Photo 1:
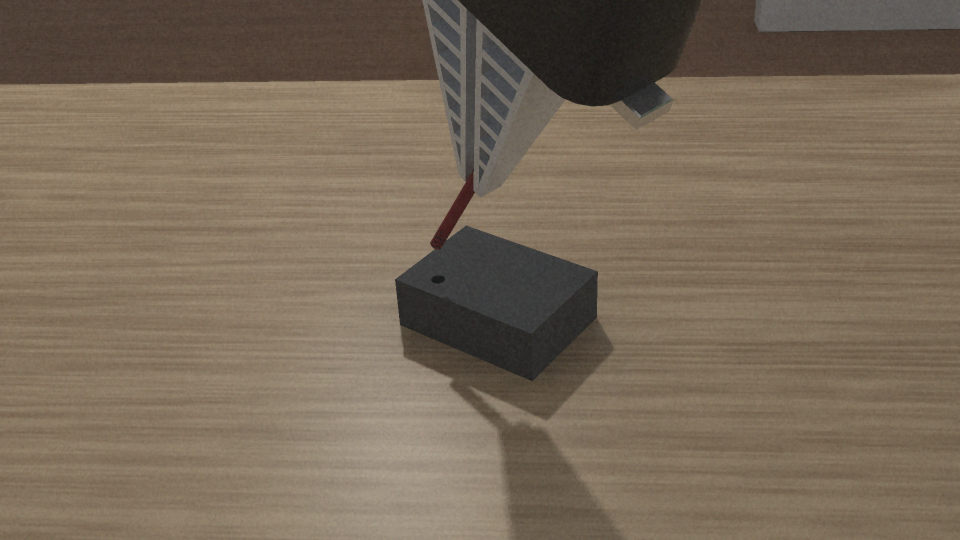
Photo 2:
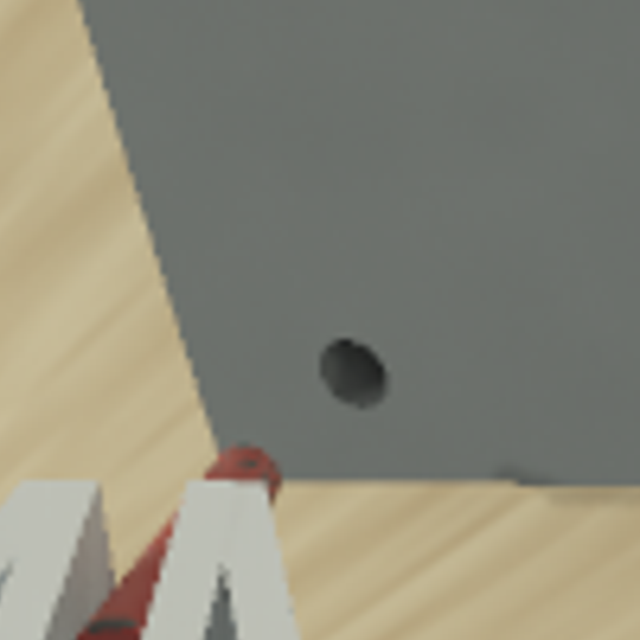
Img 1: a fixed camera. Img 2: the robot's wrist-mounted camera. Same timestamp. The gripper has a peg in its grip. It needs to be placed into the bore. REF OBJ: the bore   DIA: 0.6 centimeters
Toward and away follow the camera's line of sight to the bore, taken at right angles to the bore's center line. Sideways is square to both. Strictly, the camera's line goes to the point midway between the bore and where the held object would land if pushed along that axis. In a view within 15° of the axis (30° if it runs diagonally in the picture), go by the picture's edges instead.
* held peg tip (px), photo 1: [435, 245]

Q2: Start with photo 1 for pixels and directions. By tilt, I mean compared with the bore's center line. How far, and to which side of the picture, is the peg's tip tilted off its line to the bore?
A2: 29° to the left

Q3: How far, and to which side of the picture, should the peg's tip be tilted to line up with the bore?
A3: 29° to the right
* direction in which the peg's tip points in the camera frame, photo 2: [0.03, -0.15, 0.99]

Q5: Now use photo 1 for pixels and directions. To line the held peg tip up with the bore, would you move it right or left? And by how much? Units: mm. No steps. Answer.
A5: 0.0 mm
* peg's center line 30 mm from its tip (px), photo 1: [468, 190]
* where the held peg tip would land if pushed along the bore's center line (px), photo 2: [352, 373]
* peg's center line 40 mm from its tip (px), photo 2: [138, 631]
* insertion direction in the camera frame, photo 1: [0.04, 0.82, 0.56]
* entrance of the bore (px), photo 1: [438, 279]
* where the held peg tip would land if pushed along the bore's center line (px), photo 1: [438, 279]
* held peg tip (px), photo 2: [245, 479]
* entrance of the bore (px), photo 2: [353, 374]

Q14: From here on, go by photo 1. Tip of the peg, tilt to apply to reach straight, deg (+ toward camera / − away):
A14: 5°

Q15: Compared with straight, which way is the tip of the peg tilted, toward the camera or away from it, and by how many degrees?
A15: Away from the camera, 5°
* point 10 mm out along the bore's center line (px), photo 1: [436, 259]
